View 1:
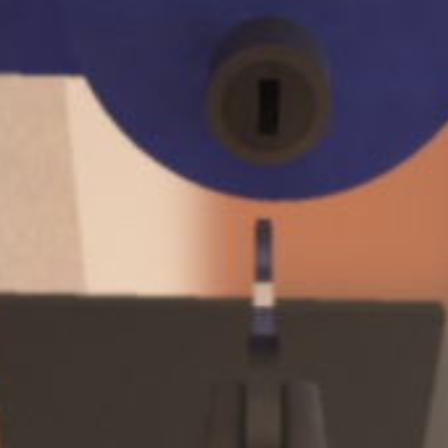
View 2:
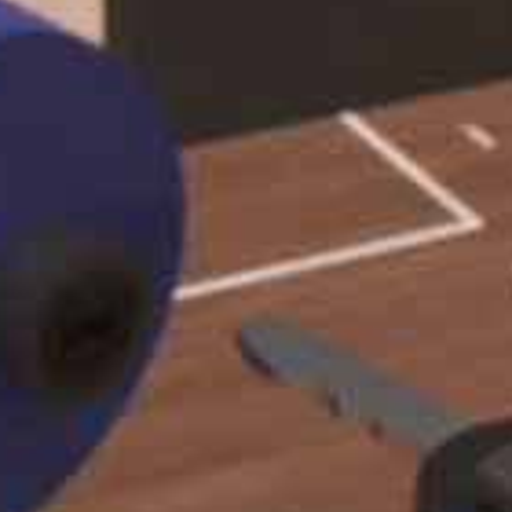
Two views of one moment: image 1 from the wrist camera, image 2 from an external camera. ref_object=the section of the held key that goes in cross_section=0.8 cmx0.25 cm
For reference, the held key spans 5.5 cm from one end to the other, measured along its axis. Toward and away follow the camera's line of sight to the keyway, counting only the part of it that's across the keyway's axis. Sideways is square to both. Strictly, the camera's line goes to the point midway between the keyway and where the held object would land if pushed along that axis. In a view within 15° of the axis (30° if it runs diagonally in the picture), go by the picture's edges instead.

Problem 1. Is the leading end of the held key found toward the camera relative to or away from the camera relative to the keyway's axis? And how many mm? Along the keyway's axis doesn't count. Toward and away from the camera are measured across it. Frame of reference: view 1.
Away, 13 mm
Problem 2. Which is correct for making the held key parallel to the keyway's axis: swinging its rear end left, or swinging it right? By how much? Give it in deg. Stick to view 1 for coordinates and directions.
0°
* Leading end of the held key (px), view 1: [263, 225]
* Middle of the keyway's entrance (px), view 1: [268, 108]
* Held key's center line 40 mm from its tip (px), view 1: [263, 430]
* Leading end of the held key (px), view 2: [244, 330]
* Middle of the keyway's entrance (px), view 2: [88, 329]
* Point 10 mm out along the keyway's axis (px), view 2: [152, 368]
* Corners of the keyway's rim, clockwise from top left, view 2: [57, 330], [120, 303], [119, 328], [57, 355]
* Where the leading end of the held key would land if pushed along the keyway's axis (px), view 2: [180, 292]
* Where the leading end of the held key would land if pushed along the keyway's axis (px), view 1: [263, 186]
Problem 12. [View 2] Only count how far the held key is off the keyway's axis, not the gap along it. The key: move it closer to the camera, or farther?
Closer
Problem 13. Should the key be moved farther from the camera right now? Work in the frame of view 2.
No
